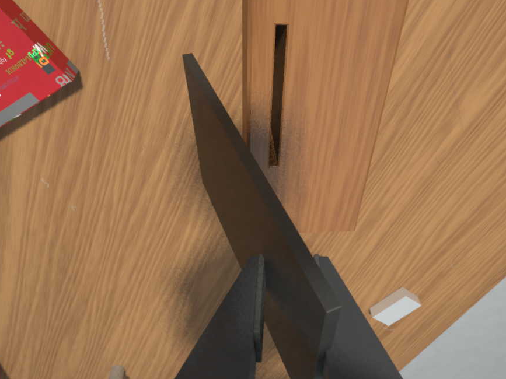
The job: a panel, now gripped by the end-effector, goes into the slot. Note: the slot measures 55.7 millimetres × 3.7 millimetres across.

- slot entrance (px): (277, 104)
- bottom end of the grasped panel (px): (197, 125)
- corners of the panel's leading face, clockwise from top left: (182, 54), (191, 52), (209, 180), (202, 182)
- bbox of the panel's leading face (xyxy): [182, 52, 209, 182]
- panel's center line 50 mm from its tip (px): (247, 225)
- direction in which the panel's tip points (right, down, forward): [-0.42, -0.67, 0.61]
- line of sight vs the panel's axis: 38.0°
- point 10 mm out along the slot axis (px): (280, 118)
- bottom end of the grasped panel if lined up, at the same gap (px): (278, 109)
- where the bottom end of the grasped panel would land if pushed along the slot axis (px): (198, 120)
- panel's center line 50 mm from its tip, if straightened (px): (191, 222)

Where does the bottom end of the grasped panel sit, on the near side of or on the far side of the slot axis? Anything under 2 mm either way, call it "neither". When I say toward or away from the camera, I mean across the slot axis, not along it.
far side

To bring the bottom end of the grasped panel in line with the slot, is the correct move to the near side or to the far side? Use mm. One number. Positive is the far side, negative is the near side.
-4.8

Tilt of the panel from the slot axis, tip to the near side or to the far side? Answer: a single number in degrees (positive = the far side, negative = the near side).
-6.5

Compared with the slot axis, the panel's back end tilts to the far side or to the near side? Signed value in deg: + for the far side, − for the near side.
6.5

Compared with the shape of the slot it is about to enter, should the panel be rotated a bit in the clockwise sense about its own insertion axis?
Yes

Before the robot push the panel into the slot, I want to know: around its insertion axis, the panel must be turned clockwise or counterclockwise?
Clockwise
